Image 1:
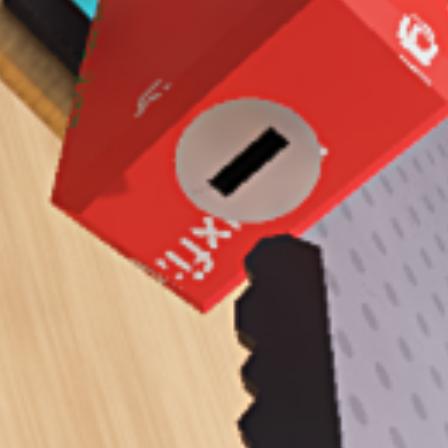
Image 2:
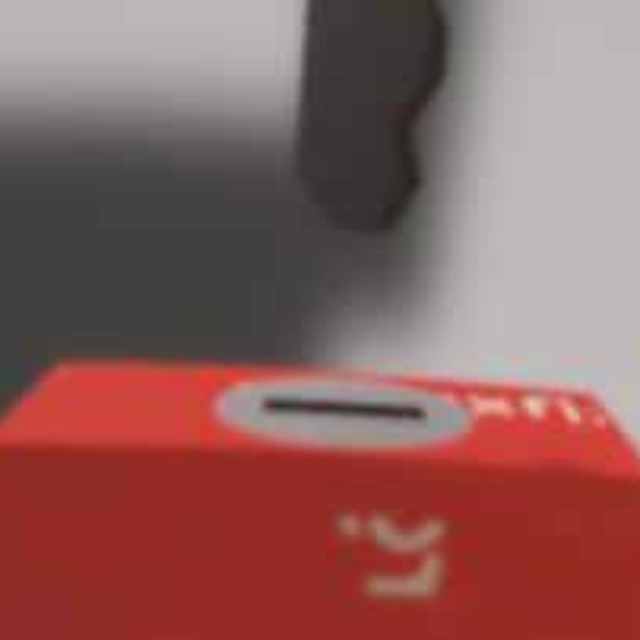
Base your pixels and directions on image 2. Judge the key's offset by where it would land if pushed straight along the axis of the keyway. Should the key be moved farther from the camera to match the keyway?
No
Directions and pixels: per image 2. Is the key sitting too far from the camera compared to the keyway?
Yes
